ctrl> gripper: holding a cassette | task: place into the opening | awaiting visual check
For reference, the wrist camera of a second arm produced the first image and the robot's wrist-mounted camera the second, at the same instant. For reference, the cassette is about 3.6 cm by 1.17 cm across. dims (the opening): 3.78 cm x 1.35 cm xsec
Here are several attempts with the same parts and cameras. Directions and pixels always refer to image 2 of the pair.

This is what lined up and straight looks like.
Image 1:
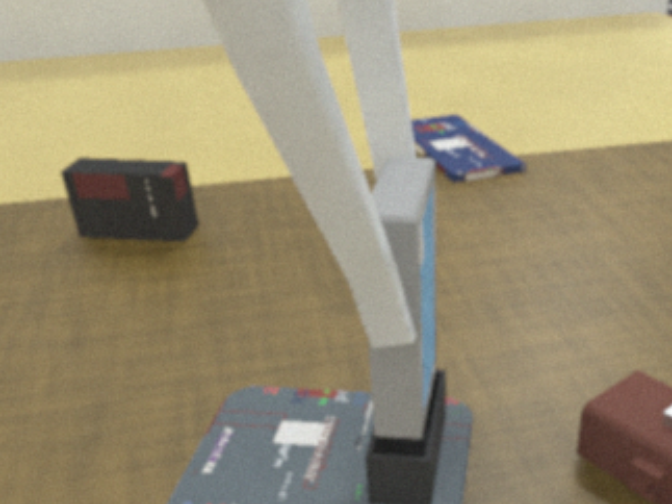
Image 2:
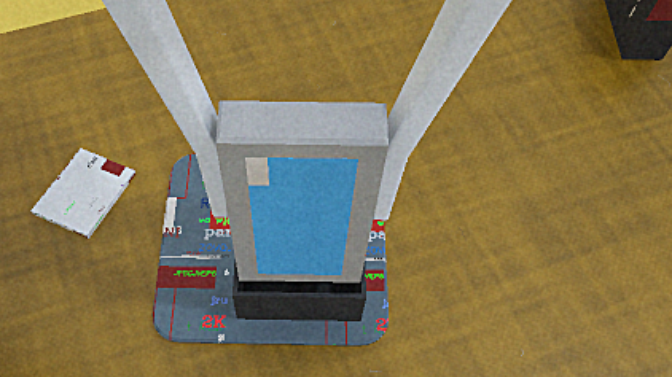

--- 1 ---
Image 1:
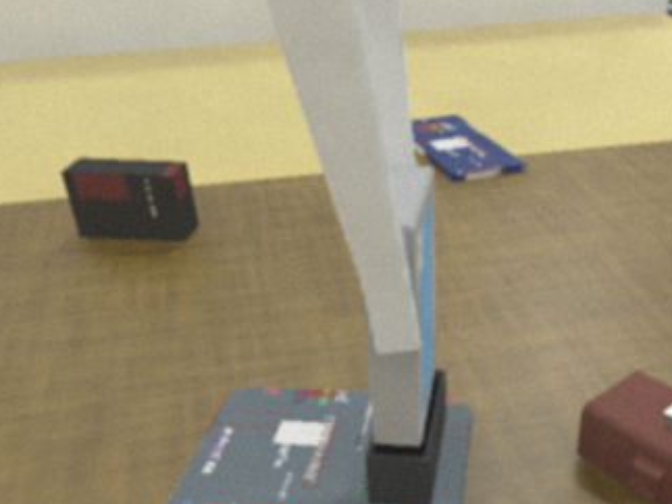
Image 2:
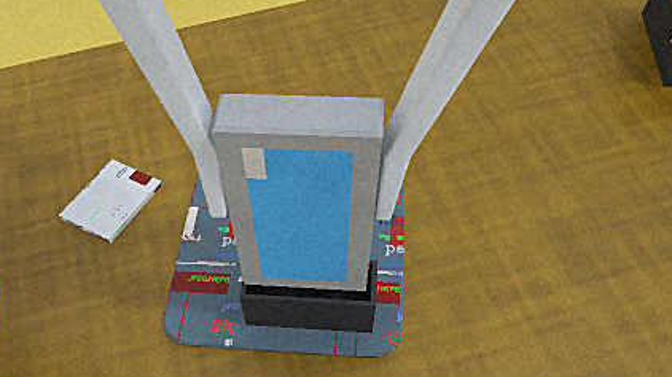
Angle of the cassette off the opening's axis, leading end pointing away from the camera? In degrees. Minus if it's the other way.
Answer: 0
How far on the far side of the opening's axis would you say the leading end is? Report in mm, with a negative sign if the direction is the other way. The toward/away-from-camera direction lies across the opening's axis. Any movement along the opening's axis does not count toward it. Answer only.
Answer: 0
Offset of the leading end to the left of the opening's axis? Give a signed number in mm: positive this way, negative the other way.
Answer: 1
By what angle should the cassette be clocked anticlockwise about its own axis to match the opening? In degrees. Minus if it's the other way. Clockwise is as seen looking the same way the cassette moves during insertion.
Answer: 0
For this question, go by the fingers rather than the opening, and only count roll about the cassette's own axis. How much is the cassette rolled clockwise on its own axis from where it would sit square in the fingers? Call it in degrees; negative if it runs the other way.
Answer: 5
